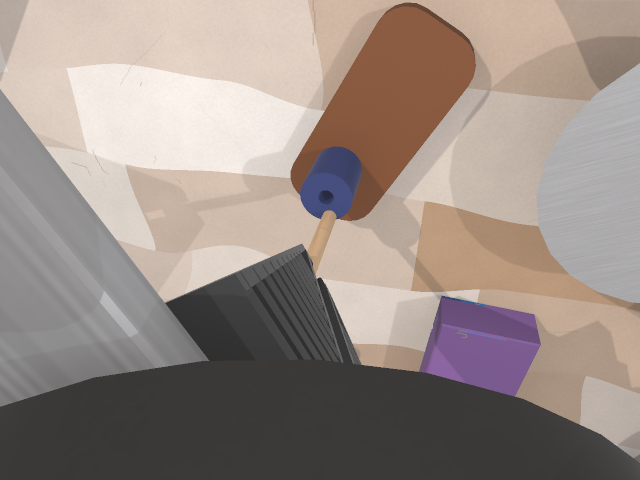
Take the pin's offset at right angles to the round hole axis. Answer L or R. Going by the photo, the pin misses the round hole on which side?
R
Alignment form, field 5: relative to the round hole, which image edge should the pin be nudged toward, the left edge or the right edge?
Left edge
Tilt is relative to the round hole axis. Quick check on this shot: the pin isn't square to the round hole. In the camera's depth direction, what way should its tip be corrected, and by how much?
Toward the camera, 2.8°
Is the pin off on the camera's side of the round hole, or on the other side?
the other side
